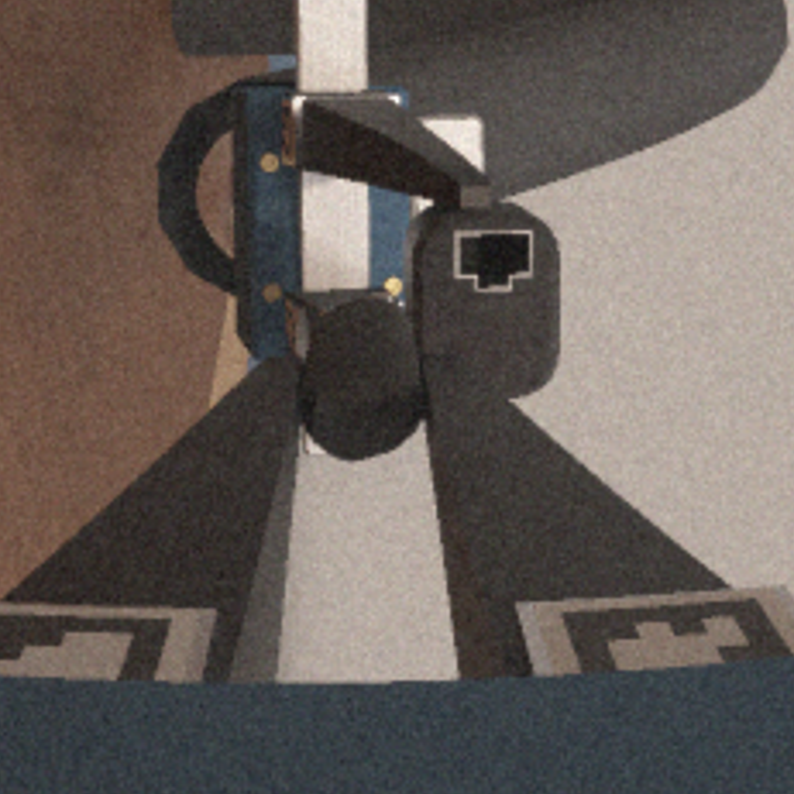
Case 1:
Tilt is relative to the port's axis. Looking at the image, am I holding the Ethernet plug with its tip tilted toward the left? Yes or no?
No

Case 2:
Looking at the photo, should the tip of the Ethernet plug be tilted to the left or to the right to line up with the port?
To the left.

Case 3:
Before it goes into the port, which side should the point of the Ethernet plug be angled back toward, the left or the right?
It should be angled back toward the left.

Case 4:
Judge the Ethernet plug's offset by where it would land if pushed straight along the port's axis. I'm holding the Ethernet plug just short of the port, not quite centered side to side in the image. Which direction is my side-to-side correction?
Rightward.

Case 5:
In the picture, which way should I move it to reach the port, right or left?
right

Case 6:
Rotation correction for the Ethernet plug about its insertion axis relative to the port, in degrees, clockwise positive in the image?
+17

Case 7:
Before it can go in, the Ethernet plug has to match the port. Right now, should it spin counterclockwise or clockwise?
clockwise

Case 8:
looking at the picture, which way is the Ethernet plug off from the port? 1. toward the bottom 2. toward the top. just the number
1

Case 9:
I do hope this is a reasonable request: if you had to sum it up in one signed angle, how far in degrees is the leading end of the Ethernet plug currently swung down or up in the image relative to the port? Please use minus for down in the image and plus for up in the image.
+3°

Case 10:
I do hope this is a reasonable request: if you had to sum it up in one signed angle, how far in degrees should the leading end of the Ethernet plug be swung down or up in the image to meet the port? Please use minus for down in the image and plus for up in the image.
-3°

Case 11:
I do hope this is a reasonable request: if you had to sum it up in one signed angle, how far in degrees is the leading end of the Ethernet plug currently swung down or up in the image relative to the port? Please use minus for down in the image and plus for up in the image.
+3°
